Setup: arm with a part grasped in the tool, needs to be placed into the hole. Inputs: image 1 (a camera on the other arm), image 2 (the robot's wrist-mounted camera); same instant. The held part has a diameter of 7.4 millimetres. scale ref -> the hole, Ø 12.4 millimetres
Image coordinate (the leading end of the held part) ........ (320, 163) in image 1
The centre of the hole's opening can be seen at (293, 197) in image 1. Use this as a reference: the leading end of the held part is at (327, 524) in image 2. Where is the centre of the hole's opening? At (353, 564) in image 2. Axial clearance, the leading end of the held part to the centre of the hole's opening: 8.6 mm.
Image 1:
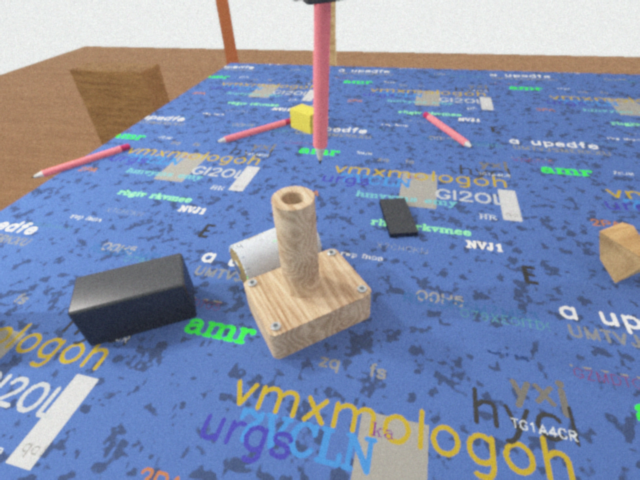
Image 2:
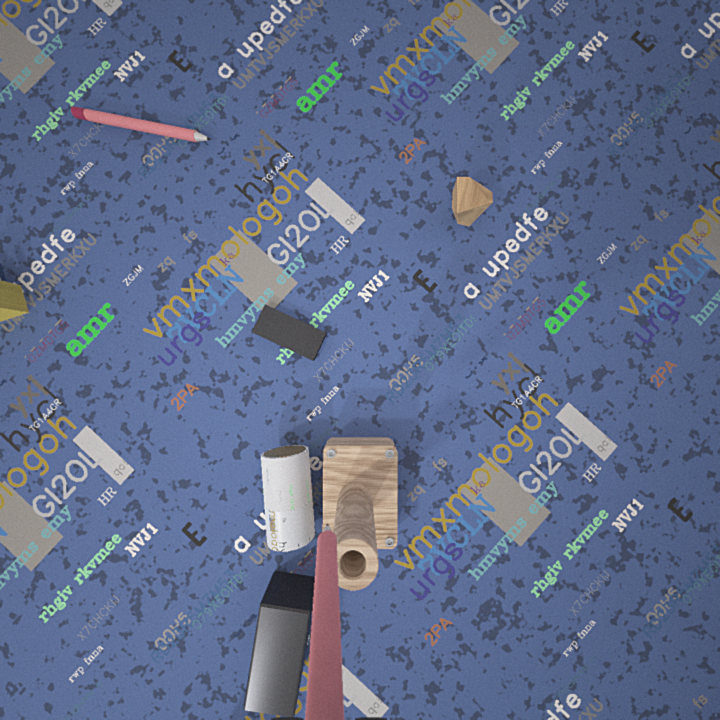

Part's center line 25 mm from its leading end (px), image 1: (320, 122)
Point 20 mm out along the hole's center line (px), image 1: (289, 163)
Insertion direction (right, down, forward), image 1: [0.04, 0.77, 0.64]
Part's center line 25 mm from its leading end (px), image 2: (327, 561)
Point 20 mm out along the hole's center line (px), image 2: (352, 598)
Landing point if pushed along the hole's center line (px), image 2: (329, 514)
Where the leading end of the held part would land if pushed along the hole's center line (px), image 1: (320, 177)
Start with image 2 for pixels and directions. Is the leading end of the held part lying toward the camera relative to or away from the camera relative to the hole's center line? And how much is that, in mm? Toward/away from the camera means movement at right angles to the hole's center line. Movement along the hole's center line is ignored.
21 mm toward
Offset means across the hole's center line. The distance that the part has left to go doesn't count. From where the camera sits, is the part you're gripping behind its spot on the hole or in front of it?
In front
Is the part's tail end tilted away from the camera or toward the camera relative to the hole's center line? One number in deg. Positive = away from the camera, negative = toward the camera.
-0.9
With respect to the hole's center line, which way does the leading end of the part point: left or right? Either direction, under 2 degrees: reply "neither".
Left
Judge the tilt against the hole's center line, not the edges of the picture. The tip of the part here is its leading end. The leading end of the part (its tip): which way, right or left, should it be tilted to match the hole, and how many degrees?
Right, 5.6°
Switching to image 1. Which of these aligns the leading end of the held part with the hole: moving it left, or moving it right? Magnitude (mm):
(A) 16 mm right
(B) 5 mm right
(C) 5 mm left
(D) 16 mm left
D
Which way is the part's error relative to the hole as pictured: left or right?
Right
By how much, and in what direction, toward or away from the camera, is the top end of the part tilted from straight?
5.0° toward the camera
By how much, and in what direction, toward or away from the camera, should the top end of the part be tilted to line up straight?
5.0° away from the camera
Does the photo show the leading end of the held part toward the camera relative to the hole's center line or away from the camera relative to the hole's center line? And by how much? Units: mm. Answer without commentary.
19 mm away
